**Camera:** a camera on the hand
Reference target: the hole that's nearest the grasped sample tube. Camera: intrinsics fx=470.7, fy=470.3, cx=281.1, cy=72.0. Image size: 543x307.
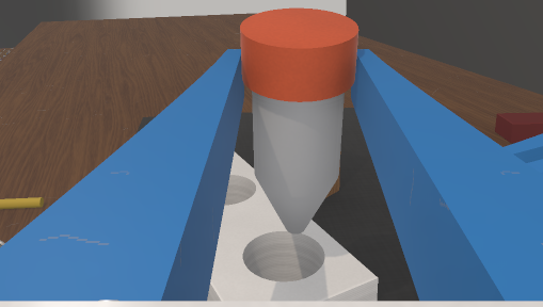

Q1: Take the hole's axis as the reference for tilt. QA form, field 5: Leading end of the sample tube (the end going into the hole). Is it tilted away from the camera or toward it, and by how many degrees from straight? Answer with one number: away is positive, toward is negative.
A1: 11°
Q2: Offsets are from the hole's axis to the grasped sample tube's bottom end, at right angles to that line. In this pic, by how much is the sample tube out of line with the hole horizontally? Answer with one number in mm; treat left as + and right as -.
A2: -3.7 mm
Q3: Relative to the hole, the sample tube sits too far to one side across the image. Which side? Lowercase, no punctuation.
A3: right
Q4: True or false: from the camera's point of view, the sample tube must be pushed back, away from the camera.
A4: True
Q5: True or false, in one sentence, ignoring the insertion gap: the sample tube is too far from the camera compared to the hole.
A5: False, it is not too far from the camera.
